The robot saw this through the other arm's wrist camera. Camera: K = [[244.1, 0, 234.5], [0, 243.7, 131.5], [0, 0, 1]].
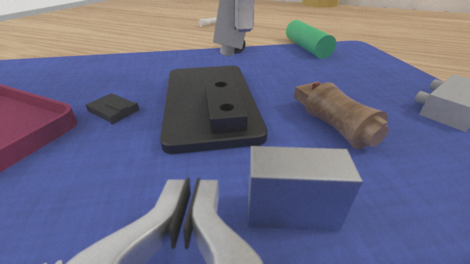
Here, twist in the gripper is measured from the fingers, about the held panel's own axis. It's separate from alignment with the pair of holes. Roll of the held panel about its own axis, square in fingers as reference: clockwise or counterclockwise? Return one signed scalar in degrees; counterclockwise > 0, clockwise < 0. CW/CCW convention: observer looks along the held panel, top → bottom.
-14
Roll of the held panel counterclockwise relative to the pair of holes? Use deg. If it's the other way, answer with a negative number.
-14
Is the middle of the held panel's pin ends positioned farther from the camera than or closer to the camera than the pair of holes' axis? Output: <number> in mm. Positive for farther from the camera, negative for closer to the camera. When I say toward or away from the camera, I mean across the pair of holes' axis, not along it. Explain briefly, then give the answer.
Bottom at (229, 45), pair of holes at (223, 95)
Gap along the axis ≈ 25.1 mm
Pushed straight in, it lands at (229, 82)
Its miss has a component of 12.9 px farther from the camera
Scale that way ≈ 0.67 px/mm
Offset = 12.9 / 0.67 = 19.3 mm
=> 19.3
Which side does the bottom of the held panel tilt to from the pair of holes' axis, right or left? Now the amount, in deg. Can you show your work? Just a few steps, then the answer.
Bottom at (229, 45)
10 mm back along its center line: (232, 30)
If it were straight, that would be at (228, 29)
The difference has a component of 3.4 px right
At about 1.62 px/mm, that's 3.4 / 1.62 = 2.1 mm
Its top leans asin(2.1 / 10) = 12° that way, so its bottom points left
=> Left, 12 degrees
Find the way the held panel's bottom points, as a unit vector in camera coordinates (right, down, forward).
[-0.21, 0.77, 0.60]
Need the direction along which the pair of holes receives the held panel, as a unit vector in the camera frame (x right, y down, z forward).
[0.00, 0.80, 0.60]
